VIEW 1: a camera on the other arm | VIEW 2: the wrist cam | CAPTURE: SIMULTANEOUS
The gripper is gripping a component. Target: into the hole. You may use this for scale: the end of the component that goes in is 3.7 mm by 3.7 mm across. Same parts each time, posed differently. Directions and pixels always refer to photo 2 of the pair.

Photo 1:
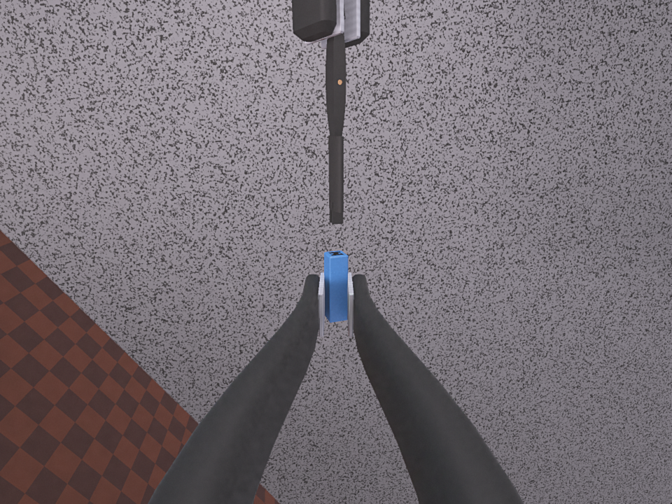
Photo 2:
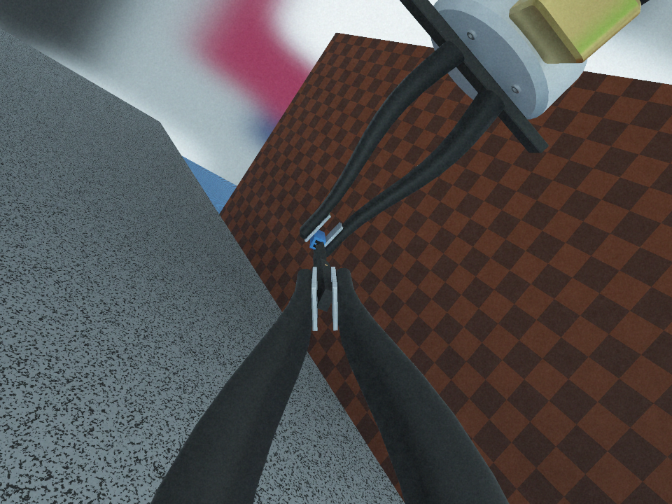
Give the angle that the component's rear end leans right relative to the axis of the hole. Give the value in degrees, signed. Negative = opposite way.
1.4
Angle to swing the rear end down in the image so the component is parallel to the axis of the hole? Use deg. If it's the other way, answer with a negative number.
1.1
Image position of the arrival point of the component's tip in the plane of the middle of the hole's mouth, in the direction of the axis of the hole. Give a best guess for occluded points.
(317,244)
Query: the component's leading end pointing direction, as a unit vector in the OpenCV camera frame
[-0.08, -0.23, 0.97]
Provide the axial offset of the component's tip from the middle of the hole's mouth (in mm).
10.7

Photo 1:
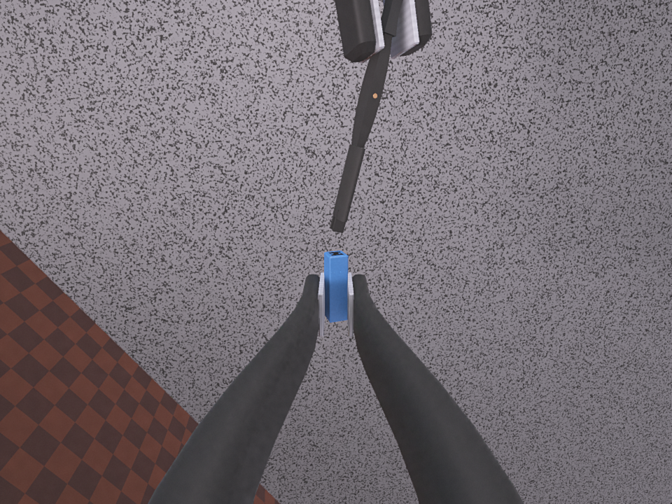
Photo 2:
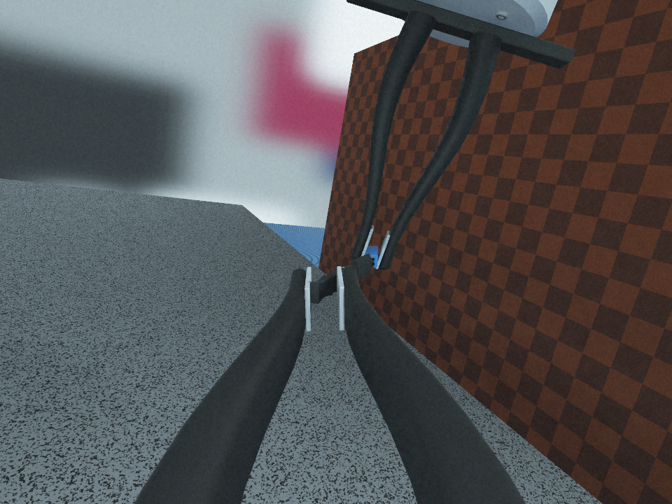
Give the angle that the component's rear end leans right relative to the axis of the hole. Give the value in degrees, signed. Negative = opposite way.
-12.4
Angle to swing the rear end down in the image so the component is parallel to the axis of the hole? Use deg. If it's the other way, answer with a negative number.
5.8
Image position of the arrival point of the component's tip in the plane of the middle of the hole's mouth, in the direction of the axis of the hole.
(371,259)
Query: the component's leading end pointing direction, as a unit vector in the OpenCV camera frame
[0.34, -0.11, 0.93]
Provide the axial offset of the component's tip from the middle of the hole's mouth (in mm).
8.3

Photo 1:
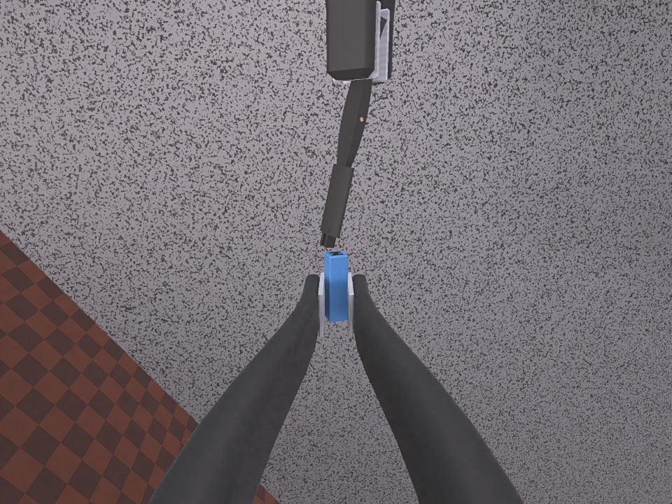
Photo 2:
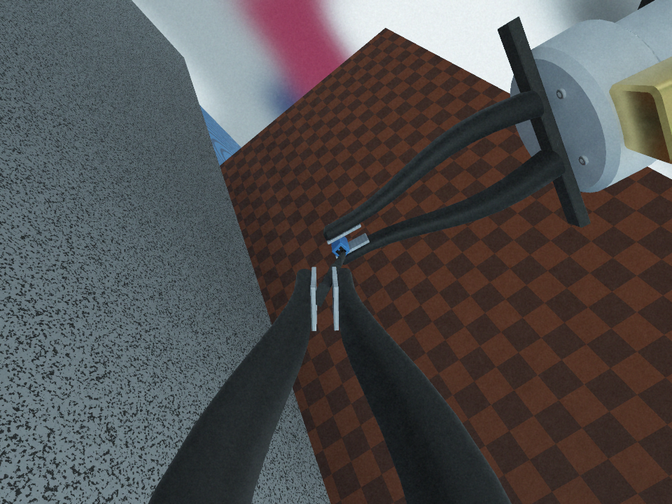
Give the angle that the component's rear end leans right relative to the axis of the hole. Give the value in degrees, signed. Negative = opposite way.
-6.6
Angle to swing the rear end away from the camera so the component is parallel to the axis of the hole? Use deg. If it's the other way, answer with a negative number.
10.5
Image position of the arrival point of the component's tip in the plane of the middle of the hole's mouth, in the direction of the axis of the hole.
(340,258)
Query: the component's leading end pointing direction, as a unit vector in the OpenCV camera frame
[0.11, -0.14, 0.98]
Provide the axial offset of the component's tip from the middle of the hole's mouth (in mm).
2.0

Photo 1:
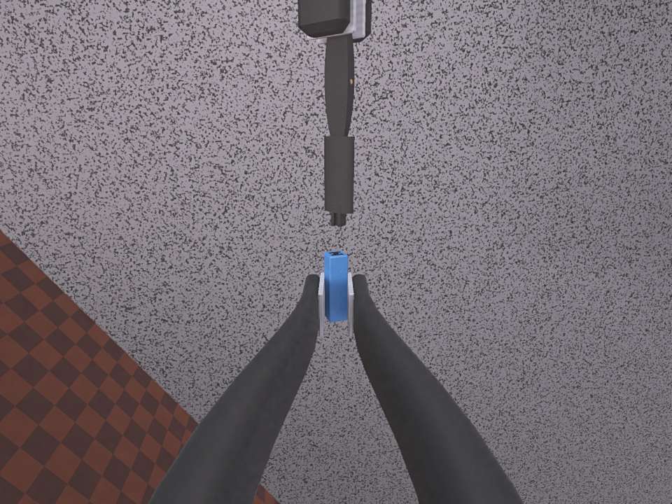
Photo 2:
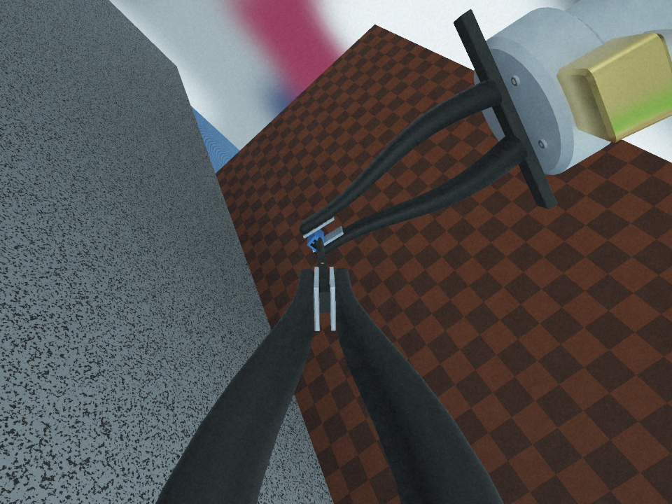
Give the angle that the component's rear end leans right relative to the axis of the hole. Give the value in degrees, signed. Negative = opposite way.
1.6
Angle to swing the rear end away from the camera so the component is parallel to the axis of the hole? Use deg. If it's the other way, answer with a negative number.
1.4
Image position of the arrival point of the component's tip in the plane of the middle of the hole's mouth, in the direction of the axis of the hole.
(319,239)
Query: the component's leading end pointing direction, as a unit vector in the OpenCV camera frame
[-0.07, -0.27, 0.96]
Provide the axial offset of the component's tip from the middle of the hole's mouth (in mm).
10.5

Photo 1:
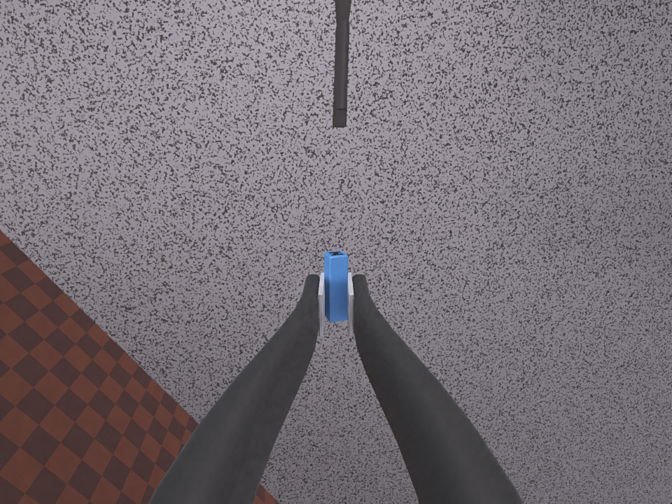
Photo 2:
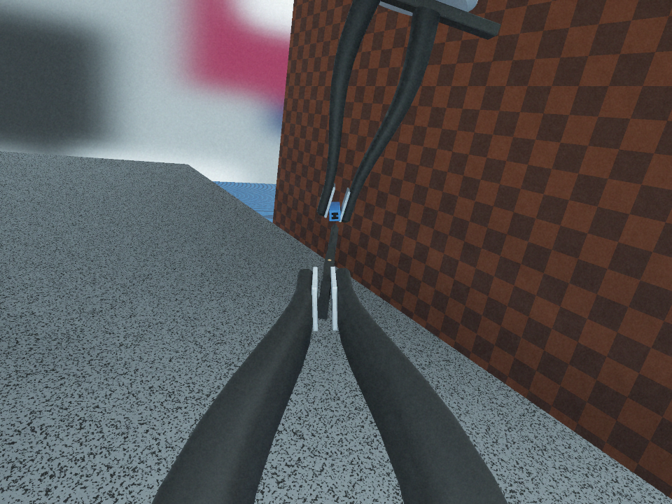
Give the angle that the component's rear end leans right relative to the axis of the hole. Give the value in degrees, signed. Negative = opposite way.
-3.3
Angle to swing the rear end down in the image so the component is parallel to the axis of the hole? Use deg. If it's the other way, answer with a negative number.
-4.5
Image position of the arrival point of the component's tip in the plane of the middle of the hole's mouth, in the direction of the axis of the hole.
(334,211)
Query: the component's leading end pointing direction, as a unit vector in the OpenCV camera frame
[0.05, -0.41, 0.91]
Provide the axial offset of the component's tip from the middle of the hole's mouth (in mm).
41.1
